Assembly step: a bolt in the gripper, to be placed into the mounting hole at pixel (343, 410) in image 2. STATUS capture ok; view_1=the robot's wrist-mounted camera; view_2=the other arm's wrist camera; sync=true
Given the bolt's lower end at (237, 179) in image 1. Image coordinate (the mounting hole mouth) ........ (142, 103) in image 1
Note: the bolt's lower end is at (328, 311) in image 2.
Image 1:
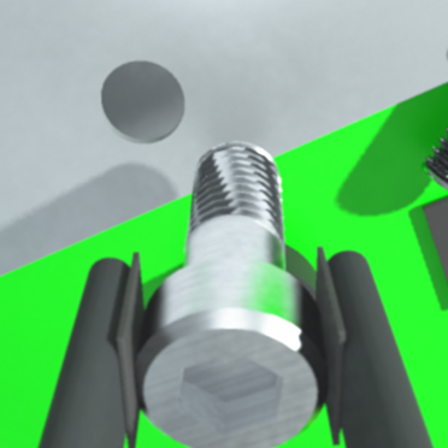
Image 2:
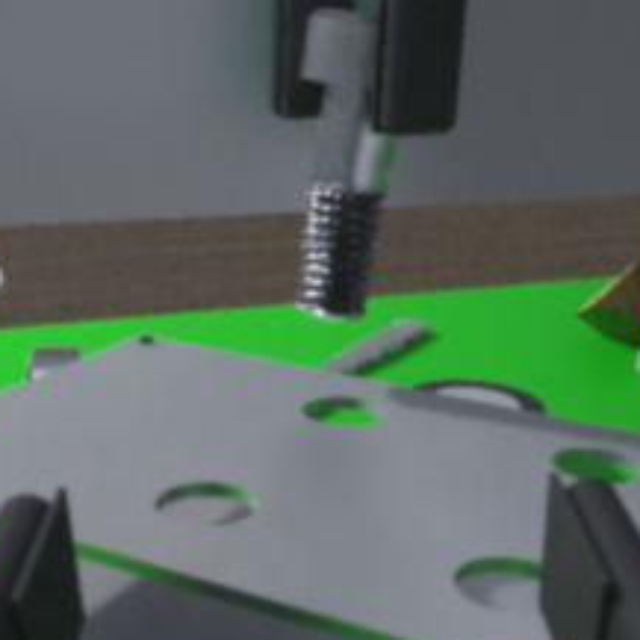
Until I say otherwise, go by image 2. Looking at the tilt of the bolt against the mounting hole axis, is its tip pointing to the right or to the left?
left

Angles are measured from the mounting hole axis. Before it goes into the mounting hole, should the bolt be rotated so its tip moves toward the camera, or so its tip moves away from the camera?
It should be rotated so its tip moves away from the camera.

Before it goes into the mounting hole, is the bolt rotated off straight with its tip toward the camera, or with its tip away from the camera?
It's rotated with its tip toward the camera.

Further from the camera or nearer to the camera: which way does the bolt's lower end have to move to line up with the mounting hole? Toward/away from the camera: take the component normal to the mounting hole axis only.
nearer

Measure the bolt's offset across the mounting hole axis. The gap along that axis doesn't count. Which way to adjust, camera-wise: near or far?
Near.
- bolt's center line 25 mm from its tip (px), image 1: (235, 238)
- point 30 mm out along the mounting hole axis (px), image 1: (130, 146)
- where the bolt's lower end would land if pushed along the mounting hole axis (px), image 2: (325, 377)
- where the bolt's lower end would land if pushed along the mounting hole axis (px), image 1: (235, 151)

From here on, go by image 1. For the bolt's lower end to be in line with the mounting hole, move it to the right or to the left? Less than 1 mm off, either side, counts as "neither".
left
